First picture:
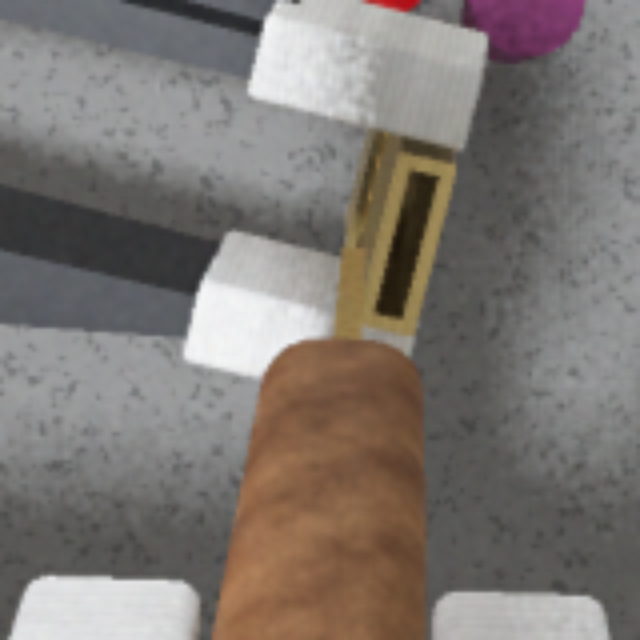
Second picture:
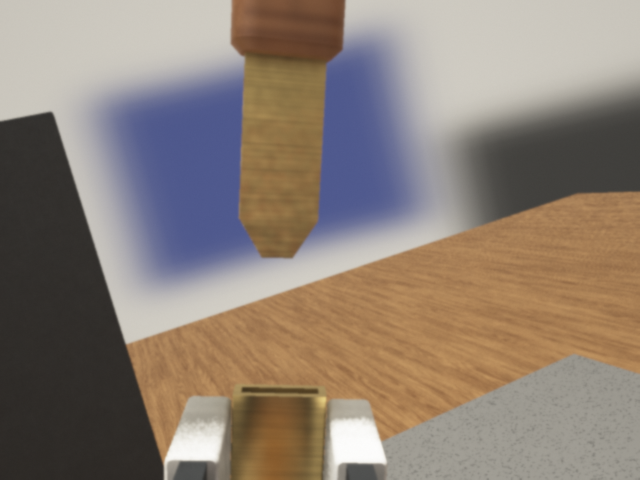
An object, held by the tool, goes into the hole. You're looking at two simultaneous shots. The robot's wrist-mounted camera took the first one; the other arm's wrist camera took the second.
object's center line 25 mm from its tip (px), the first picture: [344, 391]
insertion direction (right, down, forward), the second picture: [-0.04, 0.99, 0.11]
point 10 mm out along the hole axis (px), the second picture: [281, 347]
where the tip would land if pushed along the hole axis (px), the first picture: [353, 218]
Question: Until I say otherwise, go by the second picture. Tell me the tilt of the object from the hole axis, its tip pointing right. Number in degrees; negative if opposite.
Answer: -1
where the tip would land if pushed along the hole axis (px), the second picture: [271, 401]
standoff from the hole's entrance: 0.031 m
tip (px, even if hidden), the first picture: [352, 303]
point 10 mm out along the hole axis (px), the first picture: [408, 271]
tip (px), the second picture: [276, 257]
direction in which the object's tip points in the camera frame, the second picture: [-0.05, 0.99, 0.13]
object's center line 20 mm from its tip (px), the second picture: [281, 161]
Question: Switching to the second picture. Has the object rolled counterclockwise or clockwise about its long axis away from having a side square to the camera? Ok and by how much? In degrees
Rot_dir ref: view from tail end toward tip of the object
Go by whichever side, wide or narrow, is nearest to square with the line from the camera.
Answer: 10° counterclockwise
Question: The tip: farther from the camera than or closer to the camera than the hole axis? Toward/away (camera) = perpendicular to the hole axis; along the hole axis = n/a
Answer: closer
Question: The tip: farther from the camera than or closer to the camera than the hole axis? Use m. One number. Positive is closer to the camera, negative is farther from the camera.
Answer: +0.007
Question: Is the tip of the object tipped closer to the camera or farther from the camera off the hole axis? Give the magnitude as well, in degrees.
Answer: 1° farther
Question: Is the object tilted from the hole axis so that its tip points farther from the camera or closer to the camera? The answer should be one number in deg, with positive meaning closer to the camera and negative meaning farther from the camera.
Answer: -1
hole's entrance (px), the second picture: [280, 390]
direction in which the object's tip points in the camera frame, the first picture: [-0.05, -0.16, 0.99]
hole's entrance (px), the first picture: [406, 245]
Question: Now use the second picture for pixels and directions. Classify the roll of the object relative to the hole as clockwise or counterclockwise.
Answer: counterclockwise
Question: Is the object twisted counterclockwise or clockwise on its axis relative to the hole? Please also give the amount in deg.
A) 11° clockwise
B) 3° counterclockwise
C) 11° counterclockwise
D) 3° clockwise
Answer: C
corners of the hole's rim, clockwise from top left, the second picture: [242, 386], [318, 388], [318, 394], [240, 392]
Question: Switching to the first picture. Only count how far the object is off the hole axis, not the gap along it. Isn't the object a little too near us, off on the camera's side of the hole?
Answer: Yes
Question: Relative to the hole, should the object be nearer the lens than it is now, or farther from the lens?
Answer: Farther
